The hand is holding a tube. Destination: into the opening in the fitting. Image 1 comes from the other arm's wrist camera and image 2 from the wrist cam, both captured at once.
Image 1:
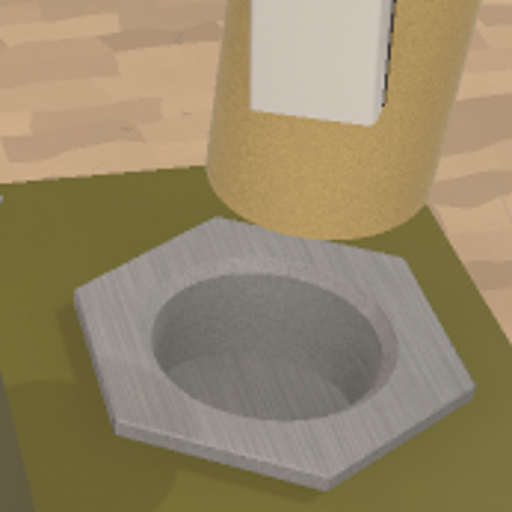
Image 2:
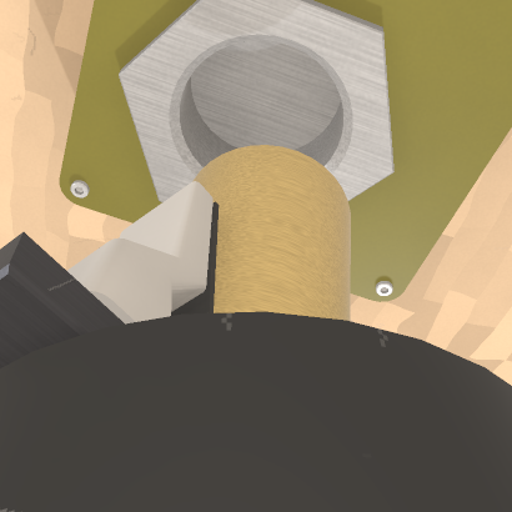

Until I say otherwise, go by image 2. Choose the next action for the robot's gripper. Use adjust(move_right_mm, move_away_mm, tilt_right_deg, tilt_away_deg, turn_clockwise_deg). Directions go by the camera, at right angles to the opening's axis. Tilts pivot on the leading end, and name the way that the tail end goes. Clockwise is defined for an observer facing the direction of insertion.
adjust(-4.0, -6.1, 2, 2, 0)
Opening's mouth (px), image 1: (267, 334)
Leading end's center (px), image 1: (318, 169)
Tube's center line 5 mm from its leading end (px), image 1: (323, 141)
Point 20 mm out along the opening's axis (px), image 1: (287, 234)
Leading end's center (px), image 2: (266, 221)
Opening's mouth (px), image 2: (260, 125)
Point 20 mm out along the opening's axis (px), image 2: (253, 172)
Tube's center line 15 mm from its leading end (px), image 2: (258, 265)
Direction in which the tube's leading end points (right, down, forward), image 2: [0.12, -0.62, 0.78]
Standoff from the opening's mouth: 27.9 mm
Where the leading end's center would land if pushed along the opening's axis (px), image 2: (274, 151)
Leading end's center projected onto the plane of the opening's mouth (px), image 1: (288, 311)
